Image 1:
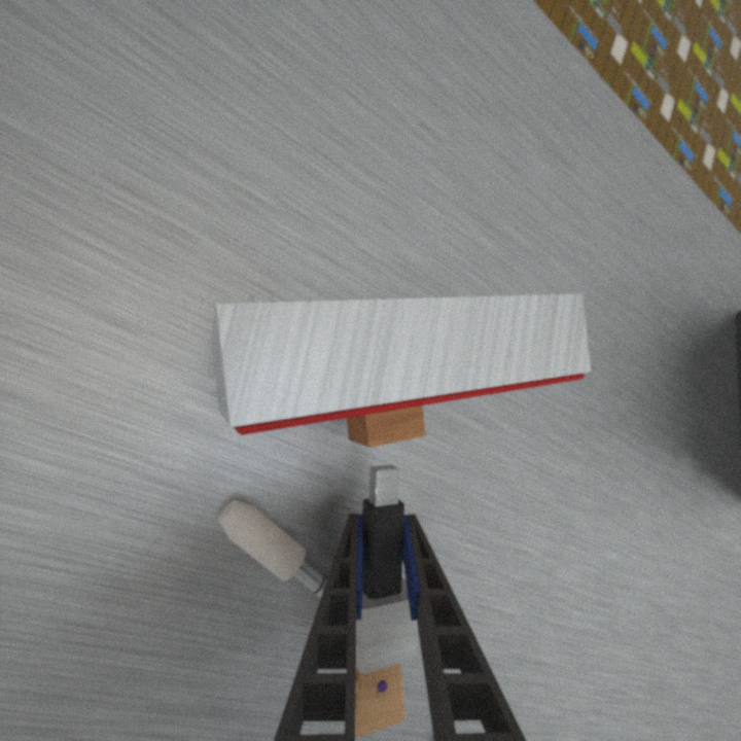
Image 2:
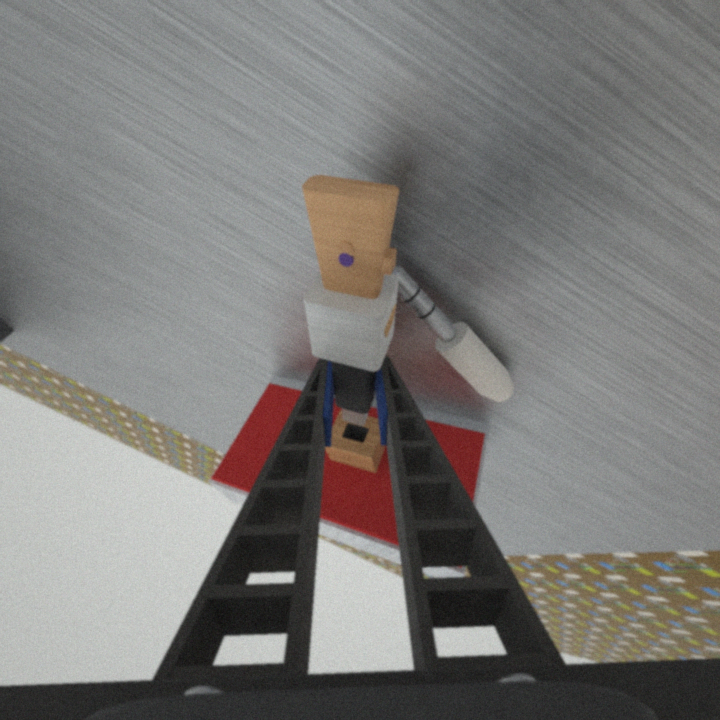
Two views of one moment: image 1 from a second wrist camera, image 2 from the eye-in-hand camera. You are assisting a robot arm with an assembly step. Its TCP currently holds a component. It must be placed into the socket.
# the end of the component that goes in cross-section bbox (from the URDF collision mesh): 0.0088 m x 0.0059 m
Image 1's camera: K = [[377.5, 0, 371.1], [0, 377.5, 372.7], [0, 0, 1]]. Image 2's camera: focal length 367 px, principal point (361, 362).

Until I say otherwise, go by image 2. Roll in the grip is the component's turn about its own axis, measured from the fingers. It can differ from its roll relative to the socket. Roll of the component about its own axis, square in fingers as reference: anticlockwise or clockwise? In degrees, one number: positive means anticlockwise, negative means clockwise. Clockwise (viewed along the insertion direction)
-20.0
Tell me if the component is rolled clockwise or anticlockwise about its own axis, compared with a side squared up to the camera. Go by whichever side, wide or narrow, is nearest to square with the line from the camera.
Clockwise
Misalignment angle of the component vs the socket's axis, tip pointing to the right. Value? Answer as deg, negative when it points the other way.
-8.1
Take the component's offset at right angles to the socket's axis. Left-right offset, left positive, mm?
-1.8 mm
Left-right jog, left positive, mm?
1.8 mm
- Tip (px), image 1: (384, 467)
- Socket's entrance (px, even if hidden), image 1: (386, 438)
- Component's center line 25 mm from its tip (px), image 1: (382, 538)
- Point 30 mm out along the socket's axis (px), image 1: (395, 524)
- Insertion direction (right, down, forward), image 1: [-0.11, -0.99, -0.01]
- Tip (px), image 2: (355, 417)
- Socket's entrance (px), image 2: (355, 432)
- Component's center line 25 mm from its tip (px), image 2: (354, 377)
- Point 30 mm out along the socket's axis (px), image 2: (342, 391)
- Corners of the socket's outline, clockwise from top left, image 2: (347, 422), (369, 428), (363, 443), (341, 437)
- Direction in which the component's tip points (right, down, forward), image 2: [0.00, 0.65, 0.76]
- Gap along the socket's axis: 10.1 mm
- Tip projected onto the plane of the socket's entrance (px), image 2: (359, 430)
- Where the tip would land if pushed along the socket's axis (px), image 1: (381, 438)
